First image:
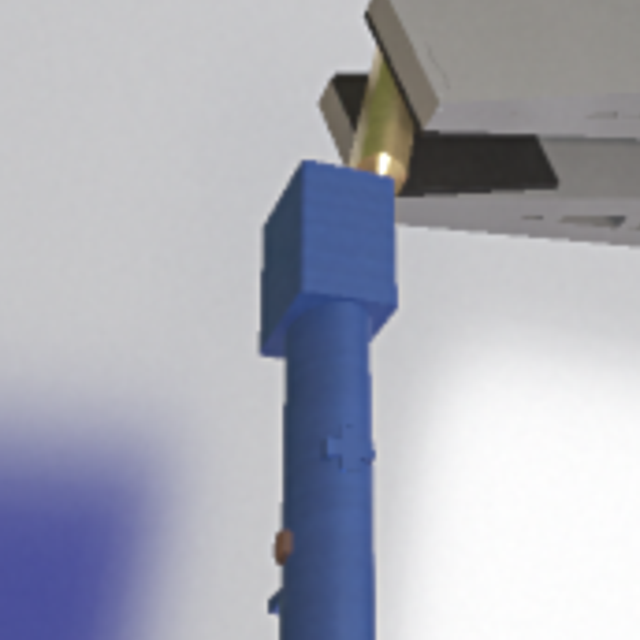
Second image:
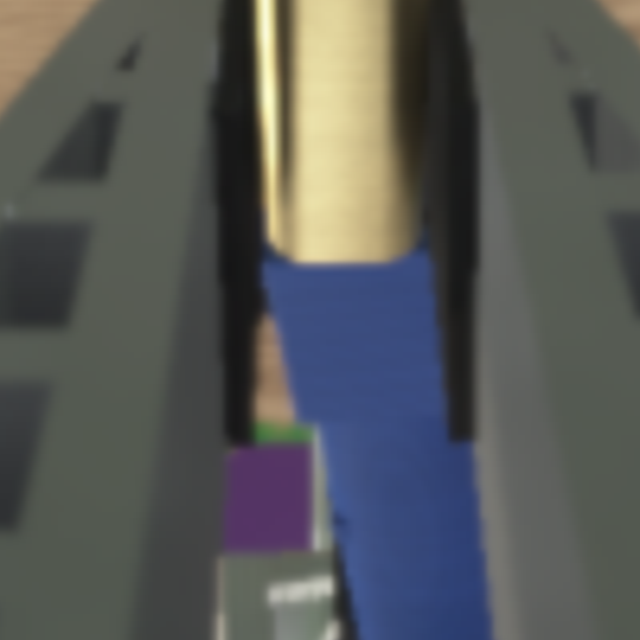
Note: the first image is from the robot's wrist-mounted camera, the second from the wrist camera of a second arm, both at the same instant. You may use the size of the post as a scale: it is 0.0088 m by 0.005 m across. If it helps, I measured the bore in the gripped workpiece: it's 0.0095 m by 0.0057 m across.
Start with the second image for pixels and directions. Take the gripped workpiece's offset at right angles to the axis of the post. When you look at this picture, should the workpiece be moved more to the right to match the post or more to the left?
left

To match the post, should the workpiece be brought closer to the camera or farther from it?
Closer

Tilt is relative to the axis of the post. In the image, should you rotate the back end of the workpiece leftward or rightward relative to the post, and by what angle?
Leftward, 7°

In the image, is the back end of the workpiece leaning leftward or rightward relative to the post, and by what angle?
Rightward, 7°

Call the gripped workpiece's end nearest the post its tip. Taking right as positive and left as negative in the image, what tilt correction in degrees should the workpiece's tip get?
7°

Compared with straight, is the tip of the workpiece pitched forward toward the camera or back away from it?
The tip is pitched back away from the camera.

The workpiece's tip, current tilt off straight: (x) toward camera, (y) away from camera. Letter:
y
